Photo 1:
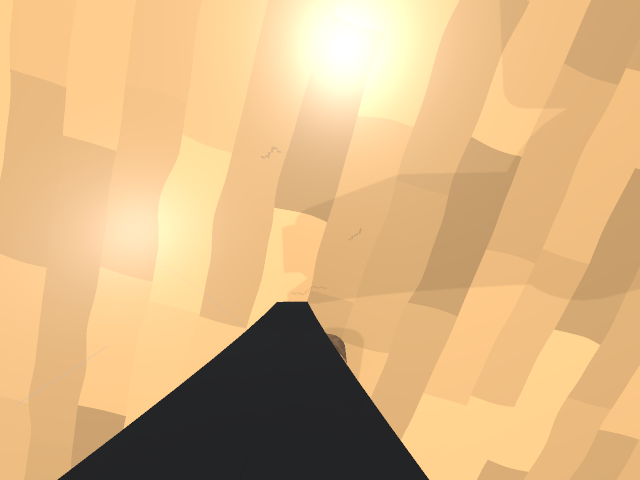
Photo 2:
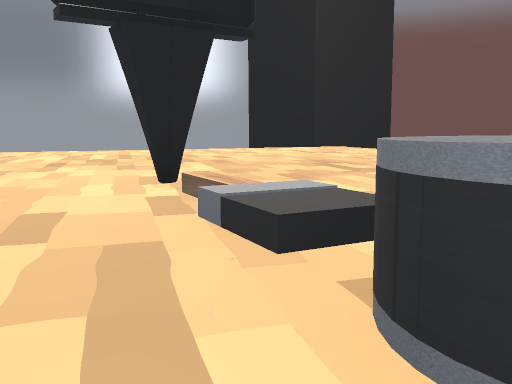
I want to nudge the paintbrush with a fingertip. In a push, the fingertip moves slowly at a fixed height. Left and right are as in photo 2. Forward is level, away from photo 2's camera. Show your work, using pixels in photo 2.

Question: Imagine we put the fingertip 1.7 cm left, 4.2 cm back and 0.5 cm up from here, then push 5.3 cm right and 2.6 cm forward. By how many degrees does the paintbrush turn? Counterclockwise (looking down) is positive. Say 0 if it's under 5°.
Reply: Center of mass: (262, 200)
Path: (122, 183) to (223, 177)
Looking along the push, its line passes 7.7 cm left of the center of mass.
Pushing on the left turns it clockwise.
Answer: -15
